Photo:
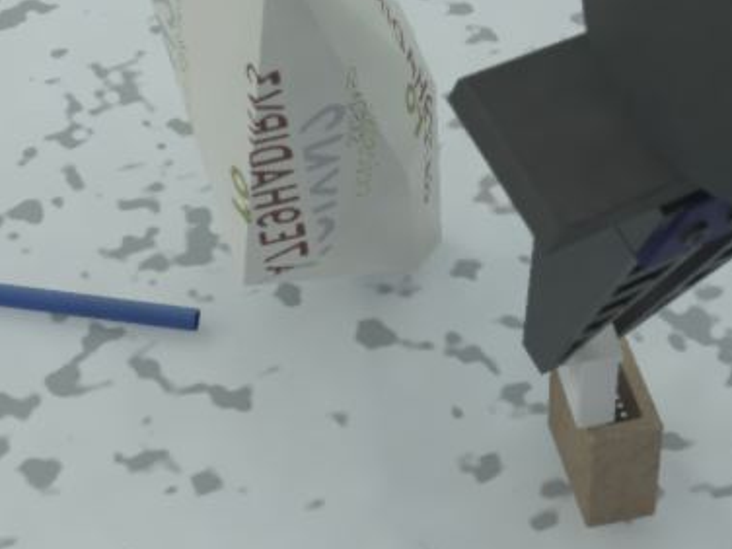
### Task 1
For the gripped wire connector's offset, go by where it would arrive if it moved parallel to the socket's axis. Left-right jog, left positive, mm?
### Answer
-4.3 mm
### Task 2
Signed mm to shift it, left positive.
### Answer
-4.3 mm
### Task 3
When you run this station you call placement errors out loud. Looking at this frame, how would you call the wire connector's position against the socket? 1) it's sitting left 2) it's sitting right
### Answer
1
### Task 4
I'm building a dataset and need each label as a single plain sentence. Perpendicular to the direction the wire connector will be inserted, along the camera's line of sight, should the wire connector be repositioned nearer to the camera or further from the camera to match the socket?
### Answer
It should be repositioned further from the camera.
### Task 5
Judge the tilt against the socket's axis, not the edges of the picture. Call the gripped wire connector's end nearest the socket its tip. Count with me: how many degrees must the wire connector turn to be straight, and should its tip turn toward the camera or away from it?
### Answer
7 degrees, toward the camera.
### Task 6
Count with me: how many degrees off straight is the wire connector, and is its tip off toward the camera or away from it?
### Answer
7 degrees, away from the camera.
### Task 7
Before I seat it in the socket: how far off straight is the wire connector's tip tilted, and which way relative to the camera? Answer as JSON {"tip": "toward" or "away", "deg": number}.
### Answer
{"tip": "away", "deg": 7}
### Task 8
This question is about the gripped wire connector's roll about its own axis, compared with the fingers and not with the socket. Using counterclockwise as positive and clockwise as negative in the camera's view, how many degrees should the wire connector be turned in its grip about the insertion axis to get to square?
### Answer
+21°
